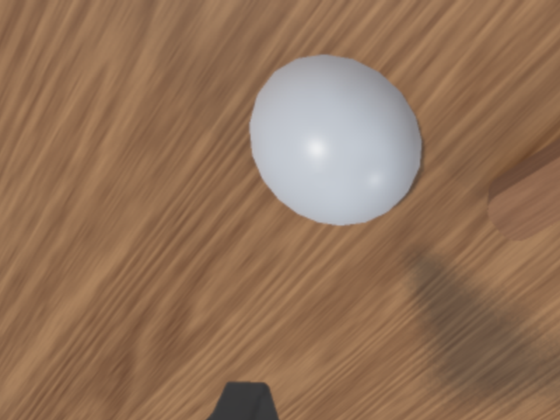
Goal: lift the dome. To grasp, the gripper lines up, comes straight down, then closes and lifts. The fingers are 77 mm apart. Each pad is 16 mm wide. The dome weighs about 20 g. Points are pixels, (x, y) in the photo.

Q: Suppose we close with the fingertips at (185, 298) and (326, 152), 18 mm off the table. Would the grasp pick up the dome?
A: No
